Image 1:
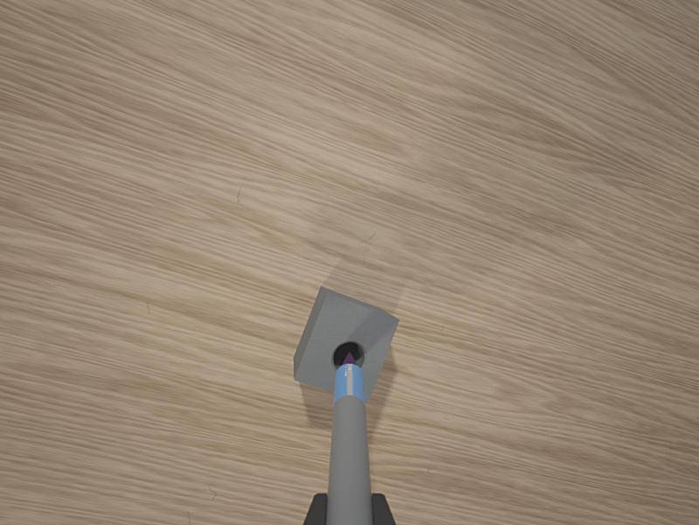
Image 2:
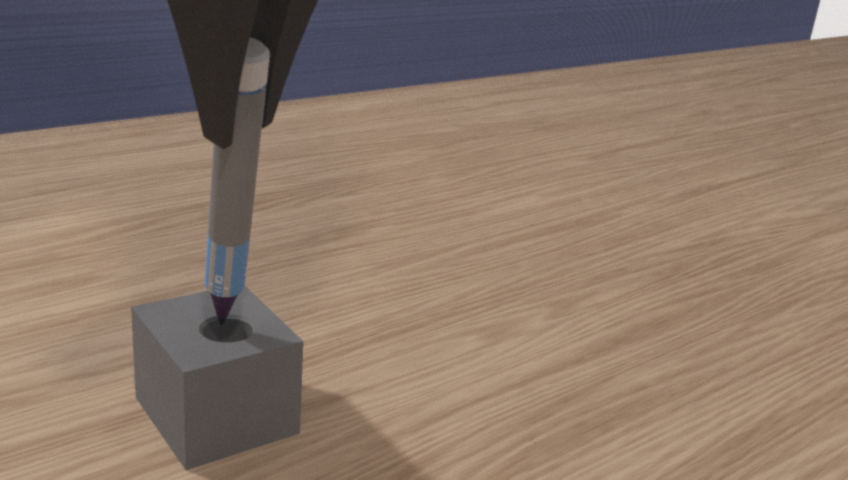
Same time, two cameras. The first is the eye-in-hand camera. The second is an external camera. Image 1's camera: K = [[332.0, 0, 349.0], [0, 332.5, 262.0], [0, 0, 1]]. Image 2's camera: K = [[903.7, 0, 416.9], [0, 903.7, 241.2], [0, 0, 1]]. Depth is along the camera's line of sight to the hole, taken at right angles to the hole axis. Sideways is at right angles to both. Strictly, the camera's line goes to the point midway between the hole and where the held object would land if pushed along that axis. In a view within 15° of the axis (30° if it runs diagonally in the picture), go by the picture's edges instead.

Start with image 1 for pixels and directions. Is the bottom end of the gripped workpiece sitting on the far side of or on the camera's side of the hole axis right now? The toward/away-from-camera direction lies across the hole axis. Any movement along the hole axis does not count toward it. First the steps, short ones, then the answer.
Image 1: leading end at [349, 353], hole at [349, 358]
Image 2: leading end at [221, 324], hole at [227, 328]
Let g be the gap along the axis, d the offset away from image 1's camera, and s the offset to the right in image 1
s ≈ 1.3 mm
In image 1 it looks -2.0 mm out along the axis: 0.34 g + 0.94 d - 0.01 s = -2.0
In image 2 it looks 1.2 mm out along the axis: 0.87 g - 0.13 d + 0.48 s = 1.2
Solving: g = 0.3 mm, d = -2.2 mm
So: Camera's side
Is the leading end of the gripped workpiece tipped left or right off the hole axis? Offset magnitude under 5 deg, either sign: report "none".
Right
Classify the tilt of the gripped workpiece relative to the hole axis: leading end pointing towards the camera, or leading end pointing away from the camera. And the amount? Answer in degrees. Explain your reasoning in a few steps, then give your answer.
Leading end at [349, 353]
50 mm back along its center line: [349, 444]
If it were straight, that would be at [379, 403]
The difference has a component of 22.3 px away from the camera
At about 3.2 px/mm, that's 22.3 / 3.2 = 7.0 mm
Its back end leans asin(7.0 / 50) = 8° that way, so its leading end points towards the camera
So: 8 deg towards
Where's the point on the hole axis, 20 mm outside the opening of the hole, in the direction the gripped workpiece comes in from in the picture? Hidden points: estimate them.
[358, 375]
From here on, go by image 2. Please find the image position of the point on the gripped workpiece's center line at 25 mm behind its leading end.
[226, 260]
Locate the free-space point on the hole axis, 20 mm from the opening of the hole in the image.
[227, 265]
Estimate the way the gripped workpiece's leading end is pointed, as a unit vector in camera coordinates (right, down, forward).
[-0.20, 0.74, 0.64]
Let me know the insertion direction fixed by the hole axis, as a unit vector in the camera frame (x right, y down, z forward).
[-0.08, 0.91, 0.40]
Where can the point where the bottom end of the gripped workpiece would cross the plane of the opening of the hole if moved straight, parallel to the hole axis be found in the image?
[221, 325]
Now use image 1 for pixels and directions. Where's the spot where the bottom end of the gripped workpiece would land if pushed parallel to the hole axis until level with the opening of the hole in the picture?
[349, 353]
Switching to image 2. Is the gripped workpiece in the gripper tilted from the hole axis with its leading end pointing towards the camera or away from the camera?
Away
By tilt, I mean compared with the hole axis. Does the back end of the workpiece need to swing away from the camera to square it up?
Yes
